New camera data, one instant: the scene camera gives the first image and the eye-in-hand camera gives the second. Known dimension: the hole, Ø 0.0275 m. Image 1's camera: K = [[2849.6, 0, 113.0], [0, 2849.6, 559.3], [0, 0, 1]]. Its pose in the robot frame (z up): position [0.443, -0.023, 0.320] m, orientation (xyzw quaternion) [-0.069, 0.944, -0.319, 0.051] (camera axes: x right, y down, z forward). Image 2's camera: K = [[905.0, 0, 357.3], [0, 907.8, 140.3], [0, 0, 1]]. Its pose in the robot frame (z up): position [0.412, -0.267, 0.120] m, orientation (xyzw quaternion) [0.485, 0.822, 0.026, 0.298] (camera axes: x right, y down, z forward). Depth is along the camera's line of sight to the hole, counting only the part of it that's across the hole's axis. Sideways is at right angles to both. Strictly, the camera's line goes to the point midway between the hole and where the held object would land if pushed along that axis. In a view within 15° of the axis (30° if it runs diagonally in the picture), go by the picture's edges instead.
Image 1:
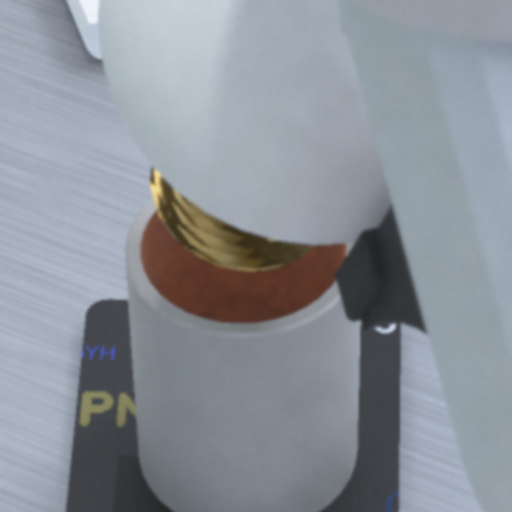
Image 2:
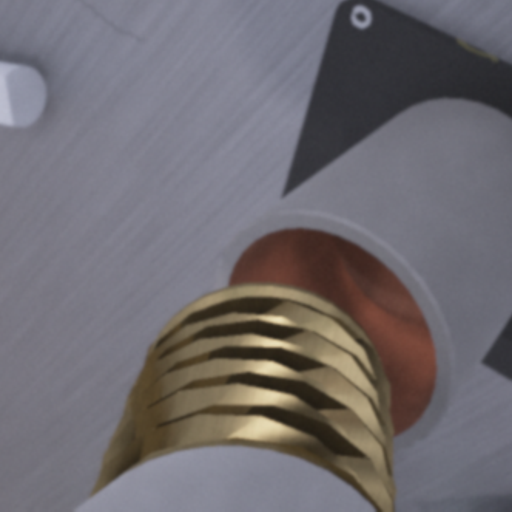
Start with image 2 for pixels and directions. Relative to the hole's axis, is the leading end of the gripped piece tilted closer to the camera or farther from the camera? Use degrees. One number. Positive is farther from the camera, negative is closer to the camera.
20

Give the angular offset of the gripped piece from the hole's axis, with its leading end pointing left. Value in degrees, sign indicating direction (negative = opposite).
20

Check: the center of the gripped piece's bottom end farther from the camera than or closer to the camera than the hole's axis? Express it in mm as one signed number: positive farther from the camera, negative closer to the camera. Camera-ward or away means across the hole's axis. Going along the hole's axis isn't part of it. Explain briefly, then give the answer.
Image 2: leading end at (265,386), hole at (325,338)
Image 1: leading end at (245,181), hole at (243,247)
Let g be the gap along the axis, d the offset away from image 2's camera, and s the offset to the right in image 2
s ≈ -1.0 mm
In image 2 it looks 7.8 mm out along the axis: 0.7 g + 0.72 d = 7.8
In image 1 it looks 0.5 mm across the axis (right is positive): -0.93 d - 0.38 s = 0.5
Solving: g = 11.3 mm, d = -0.1 mm
=> -0.1
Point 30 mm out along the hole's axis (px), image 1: (239,79)
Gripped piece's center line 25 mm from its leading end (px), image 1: (276,115)
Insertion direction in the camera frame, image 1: [0.05, 0.61, 0.79]
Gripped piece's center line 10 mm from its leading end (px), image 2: (255,449)
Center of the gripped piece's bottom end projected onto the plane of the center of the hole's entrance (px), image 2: (319,331)
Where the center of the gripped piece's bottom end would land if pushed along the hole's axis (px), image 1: (246,242)

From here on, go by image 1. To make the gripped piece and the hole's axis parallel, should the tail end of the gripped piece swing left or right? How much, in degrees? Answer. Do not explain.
9° left

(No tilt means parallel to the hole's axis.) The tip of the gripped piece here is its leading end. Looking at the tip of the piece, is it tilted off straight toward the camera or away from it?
Away
